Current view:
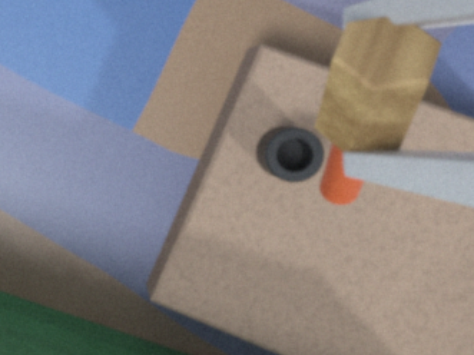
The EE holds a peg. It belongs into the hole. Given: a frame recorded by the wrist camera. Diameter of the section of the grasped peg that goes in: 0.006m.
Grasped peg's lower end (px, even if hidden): x=338, y=190
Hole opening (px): x=294, y=155
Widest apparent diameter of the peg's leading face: 33 px
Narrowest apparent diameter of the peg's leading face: 26 px
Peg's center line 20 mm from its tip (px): x=360, y=126
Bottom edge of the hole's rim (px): x=294, y=172
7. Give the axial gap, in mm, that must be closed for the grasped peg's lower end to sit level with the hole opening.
Unclear from nearly end-on: probably 31 to 52 mm. A side view would help.
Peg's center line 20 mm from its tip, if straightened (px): x=375, y=204
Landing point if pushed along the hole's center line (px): x=291, y=172
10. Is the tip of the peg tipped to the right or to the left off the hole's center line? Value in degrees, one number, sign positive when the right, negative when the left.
4.1
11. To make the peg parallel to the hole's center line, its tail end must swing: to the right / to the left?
Right
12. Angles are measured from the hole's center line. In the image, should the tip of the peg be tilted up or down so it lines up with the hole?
up
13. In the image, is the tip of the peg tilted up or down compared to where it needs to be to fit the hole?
down
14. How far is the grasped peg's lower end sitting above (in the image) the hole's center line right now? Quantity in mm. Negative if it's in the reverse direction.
-3.6
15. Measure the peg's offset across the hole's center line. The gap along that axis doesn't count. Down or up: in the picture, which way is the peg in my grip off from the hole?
down
